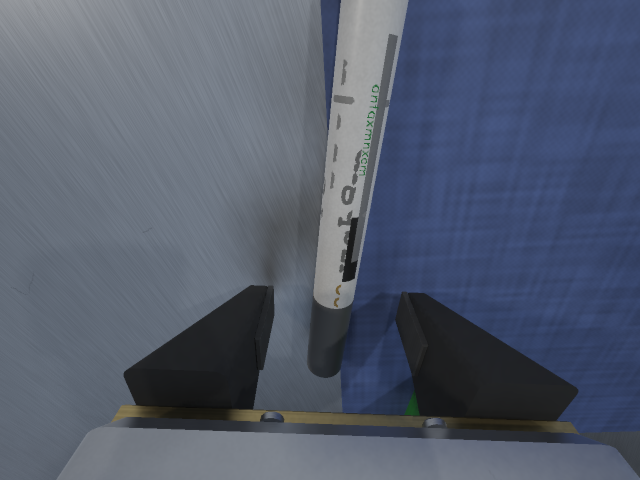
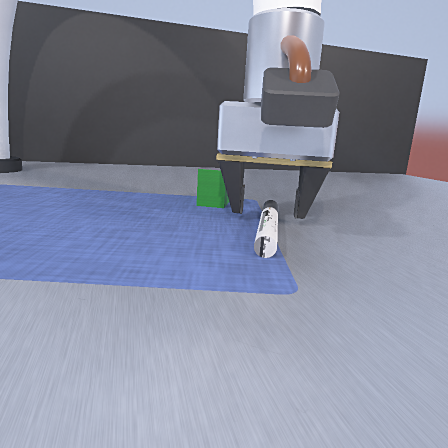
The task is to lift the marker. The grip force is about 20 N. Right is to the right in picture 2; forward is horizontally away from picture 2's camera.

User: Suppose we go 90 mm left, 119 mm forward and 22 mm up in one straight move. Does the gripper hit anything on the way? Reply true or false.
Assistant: true
